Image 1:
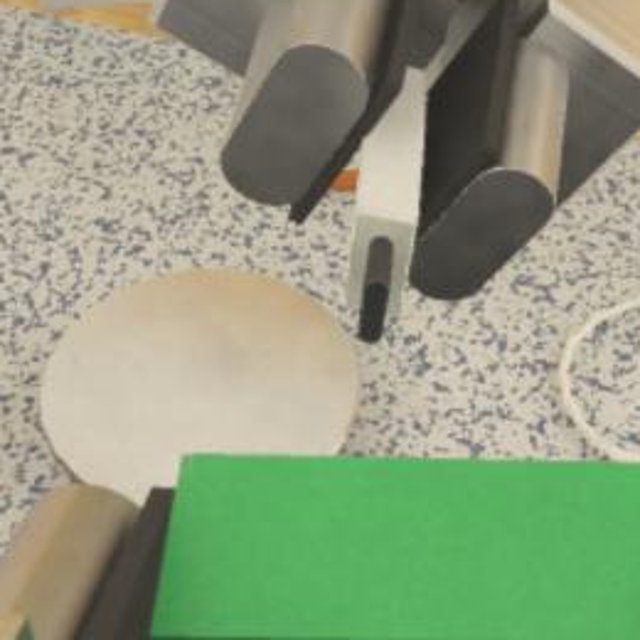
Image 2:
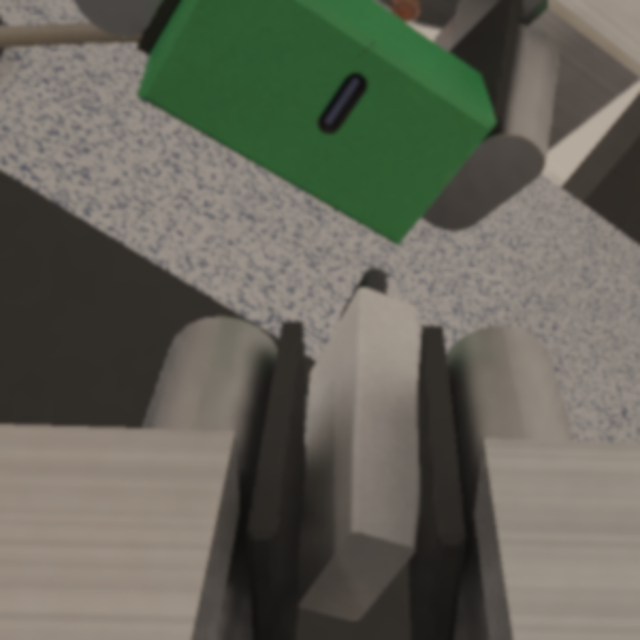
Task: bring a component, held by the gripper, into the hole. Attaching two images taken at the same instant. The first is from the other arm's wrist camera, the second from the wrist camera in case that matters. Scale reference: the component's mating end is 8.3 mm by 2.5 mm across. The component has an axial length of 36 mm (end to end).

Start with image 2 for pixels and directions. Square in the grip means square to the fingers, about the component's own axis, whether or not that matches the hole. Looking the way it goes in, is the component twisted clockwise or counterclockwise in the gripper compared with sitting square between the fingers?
It's twisted clockwise in the gripper.

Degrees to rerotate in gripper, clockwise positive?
-23°

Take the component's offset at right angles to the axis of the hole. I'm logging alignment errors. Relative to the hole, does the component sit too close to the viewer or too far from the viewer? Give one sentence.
It sits too far from the viewer.

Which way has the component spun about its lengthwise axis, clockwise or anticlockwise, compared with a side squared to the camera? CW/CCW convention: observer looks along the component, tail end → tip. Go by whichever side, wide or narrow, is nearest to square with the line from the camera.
Clockwise

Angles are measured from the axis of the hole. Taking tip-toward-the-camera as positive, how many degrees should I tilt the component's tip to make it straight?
-3 degrees

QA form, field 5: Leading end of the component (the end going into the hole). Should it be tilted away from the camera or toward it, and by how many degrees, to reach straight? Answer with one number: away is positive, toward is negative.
3°

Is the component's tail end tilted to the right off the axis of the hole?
No

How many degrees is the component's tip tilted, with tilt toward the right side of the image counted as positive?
3°

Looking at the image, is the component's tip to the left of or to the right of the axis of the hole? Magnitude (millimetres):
Right, 1.1 mm

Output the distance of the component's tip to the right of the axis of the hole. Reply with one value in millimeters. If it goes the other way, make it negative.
1.1

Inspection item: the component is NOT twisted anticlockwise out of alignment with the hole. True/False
False

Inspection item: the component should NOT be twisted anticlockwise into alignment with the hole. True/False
True
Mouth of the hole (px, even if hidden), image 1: x=426, y=515
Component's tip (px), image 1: x=373, y=313
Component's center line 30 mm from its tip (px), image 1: x=391, y=139
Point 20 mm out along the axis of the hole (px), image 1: x=431, y=332
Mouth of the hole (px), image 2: x=342, y=104
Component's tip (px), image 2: x=363, y=295
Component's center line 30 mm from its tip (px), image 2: x=356, y=520
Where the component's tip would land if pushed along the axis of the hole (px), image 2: x=354, y=167
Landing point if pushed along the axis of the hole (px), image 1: x=357, y=556
